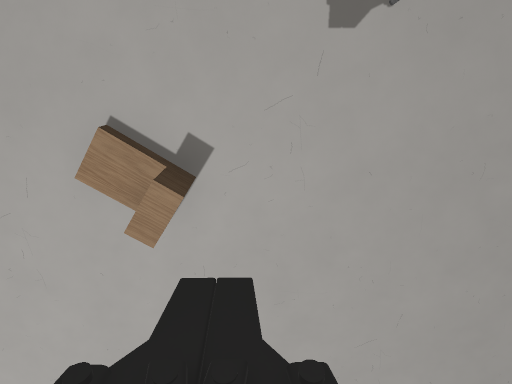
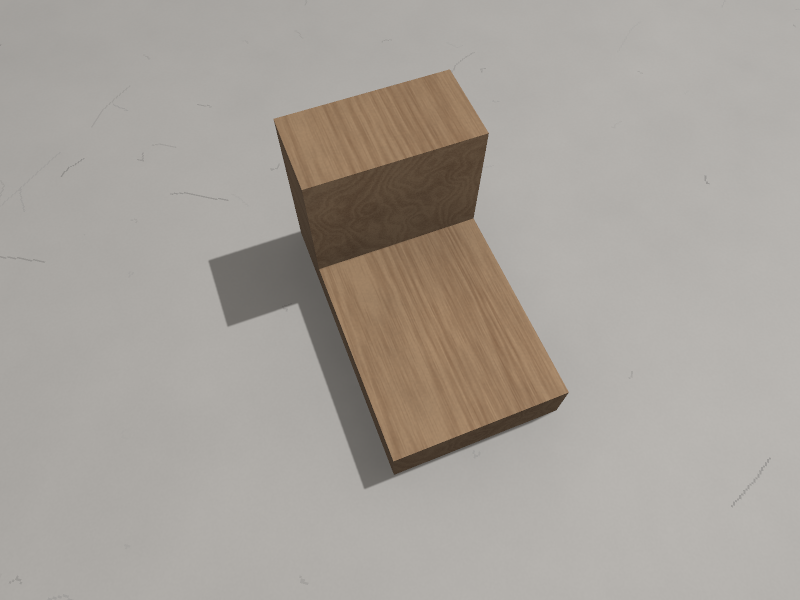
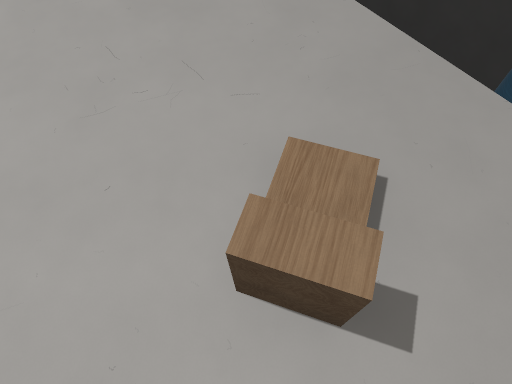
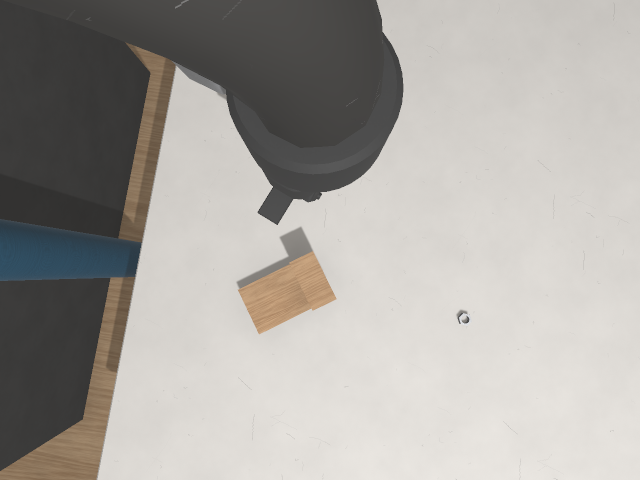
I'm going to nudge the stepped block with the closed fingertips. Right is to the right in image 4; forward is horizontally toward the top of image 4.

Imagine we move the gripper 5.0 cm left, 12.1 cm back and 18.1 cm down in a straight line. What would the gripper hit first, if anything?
Nothing
